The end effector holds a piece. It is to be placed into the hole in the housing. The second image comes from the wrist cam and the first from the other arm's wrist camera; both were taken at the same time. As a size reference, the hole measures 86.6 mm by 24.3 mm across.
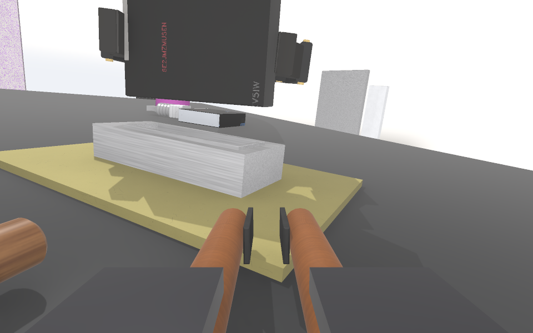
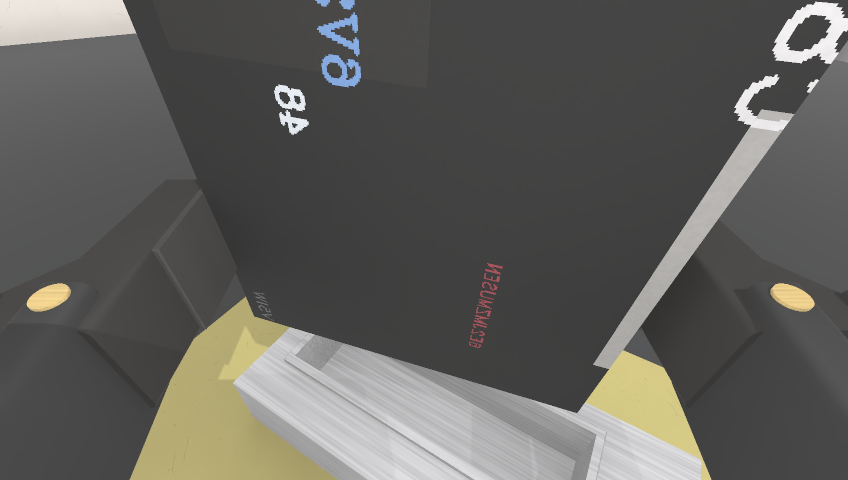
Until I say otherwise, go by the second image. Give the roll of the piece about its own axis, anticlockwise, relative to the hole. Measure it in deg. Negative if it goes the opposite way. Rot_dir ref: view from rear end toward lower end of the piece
14

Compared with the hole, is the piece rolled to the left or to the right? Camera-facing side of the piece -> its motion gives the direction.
right

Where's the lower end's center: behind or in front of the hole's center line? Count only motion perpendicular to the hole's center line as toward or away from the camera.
behind

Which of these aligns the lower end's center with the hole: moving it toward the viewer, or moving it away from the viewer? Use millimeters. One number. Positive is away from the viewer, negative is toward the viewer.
-7.9

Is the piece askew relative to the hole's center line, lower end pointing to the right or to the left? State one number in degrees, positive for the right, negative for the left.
-1

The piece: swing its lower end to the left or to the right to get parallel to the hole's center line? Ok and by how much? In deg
right, 1°

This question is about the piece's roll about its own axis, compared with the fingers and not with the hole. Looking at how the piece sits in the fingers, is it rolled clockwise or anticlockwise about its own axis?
clockwise

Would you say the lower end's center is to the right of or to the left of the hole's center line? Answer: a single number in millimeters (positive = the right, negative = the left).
-6.3

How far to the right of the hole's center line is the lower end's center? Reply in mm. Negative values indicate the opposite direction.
-6.3

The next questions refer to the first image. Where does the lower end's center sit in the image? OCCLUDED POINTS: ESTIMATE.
(199, 101)

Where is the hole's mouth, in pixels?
(191, 132)

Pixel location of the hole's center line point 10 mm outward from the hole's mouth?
(192, 116)

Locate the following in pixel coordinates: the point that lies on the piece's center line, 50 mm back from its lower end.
(201, 10)

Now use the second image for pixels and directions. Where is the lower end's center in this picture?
(415, 326)

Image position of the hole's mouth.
(434, 392)

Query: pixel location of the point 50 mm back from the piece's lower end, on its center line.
(424, 166)

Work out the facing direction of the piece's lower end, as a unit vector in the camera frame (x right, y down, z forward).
[-0.04, 0.74, 0.67]

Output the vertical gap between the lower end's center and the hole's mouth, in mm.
20.1 mm

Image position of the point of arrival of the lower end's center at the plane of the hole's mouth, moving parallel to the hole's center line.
(414, 366)

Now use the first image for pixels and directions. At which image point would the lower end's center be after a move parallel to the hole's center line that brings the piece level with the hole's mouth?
(198, 135)
